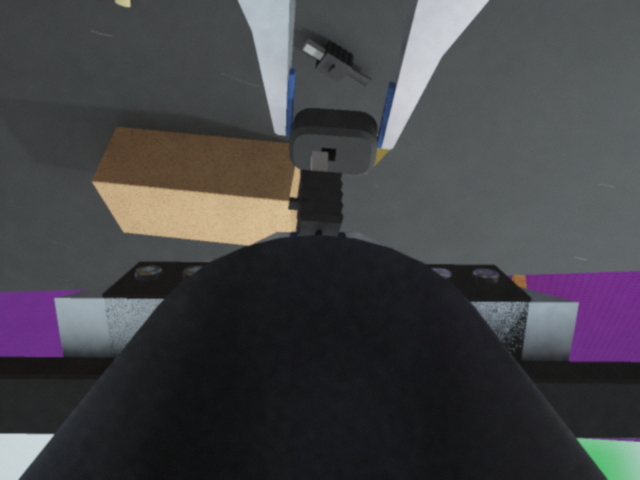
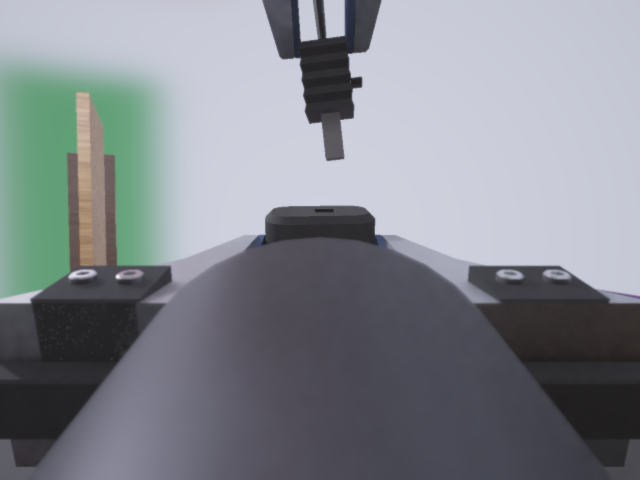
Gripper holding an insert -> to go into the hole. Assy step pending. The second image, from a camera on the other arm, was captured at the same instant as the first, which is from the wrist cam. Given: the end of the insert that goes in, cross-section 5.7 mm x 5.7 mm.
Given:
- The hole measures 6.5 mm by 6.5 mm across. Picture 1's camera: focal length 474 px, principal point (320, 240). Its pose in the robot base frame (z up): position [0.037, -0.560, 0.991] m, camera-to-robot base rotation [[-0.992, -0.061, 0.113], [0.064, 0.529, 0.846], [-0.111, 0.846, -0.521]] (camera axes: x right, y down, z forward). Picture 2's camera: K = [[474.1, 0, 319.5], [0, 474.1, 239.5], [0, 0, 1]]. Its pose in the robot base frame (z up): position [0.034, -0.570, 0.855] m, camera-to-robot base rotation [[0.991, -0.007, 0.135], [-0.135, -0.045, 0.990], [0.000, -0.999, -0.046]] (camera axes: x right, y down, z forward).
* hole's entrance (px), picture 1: (328, 154)
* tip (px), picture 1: (319, 156)
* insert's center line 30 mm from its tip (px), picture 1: (318, 225)
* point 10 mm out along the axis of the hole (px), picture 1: (326, 169)
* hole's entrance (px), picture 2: (324, 210)
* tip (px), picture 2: (335, 159)
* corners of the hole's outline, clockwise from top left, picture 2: (314, 209), (333, 208), (335, 212), (315, 212)
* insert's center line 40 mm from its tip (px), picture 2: (321, 27)
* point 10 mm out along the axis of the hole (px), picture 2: (324, 181)
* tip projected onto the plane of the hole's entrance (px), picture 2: (334, 217)
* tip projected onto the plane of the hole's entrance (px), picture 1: (323, 128)

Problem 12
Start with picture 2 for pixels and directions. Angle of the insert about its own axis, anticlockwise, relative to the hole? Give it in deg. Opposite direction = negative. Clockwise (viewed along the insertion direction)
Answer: -7

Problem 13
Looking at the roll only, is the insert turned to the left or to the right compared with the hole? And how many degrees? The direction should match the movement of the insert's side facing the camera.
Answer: left, 7°

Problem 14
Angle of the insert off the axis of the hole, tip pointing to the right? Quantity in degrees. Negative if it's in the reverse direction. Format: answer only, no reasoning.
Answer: 6

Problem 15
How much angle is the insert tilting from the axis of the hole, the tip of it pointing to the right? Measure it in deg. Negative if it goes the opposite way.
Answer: 6

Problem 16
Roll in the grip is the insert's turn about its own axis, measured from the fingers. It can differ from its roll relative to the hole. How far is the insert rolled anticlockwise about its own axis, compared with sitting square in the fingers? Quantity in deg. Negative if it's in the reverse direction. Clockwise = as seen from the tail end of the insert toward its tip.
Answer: -7

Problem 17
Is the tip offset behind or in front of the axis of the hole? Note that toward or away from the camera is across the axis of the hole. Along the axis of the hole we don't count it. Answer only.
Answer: in front

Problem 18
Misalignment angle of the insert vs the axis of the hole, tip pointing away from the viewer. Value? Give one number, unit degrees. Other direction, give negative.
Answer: -13

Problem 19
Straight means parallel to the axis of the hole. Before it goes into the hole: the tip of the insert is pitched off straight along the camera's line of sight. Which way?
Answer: Toward the lens

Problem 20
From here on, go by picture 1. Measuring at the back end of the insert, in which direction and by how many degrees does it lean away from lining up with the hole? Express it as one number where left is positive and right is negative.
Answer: -6°
